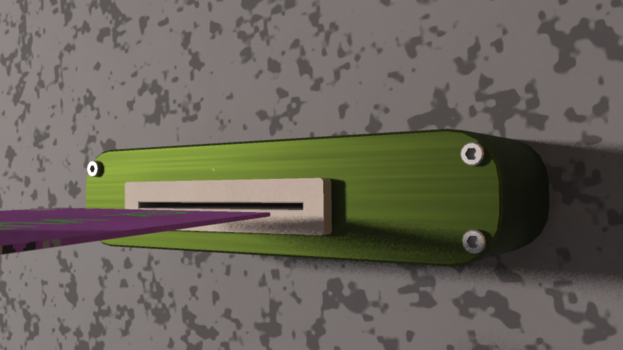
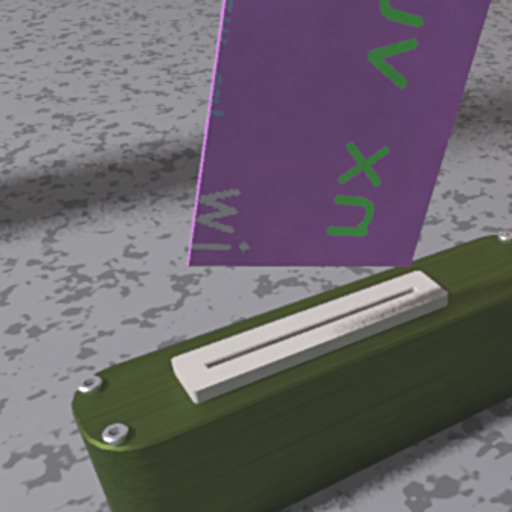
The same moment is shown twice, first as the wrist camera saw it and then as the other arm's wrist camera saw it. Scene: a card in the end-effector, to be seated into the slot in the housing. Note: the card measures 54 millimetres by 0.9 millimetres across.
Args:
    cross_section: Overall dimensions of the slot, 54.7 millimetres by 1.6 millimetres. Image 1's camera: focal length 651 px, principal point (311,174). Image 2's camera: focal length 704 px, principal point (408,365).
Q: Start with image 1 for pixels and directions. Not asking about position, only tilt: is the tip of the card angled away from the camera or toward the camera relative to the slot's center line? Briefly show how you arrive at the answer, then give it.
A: If it were straight, the card would be seen about 47° from end-on
It's seen about 28° from end-on
Its back end leans 47 - 28 = 19° toward the camera, so its tip points away from the camera
Final answer: away
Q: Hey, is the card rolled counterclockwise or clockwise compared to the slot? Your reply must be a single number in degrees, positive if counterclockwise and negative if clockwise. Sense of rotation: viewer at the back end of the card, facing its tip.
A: -1
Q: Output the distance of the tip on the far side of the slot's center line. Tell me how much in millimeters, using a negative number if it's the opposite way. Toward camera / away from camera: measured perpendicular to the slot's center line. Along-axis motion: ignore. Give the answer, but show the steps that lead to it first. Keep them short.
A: Image 1: tip at (160,211), slot at (213,205)
Image 2: tip at (310,266), slot at (318,324)
Let g be the gap along the axis, d the offset away from image 1's camera, and s the offset downward in image 1
s ≈ 0.8 mm
In image 1 it looks 12.2 mm out along the axis: 0.67 g + 0.74 d = 12.2
In image 2 it looks 12.5 mm out along the axis: 0.8 g - 0.29 d - 0.52 s = 12.5
Solving: g = 16.7 mm, d = 1.4 mm
Final answer: +1.4
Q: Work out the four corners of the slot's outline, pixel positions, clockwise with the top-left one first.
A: (140,202), (300,202), (300,210), (140,208)
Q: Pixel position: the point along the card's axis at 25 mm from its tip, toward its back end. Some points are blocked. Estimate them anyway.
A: (98,216)
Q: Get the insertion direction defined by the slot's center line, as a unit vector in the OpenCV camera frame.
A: [0.55, 0.01, 0.83]
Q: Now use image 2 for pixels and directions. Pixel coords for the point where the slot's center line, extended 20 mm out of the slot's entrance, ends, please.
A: (313,249)
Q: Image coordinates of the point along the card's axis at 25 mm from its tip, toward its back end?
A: (336,152)
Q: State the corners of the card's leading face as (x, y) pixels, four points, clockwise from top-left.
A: (193,264), (403,265), (405,267), (195,267)
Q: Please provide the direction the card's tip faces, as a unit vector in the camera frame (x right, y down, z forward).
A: [-0.27, 0.84, 0.47]
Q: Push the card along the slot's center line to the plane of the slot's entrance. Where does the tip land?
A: (315,328)
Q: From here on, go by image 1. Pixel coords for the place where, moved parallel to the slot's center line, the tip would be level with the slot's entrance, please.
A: (209,209)
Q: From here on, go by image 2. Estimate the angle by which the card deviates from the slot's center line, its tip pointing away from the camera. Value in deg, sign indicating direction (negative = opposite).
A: -8
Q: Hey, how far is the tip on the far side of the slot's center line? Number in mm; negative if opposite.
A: -1.4
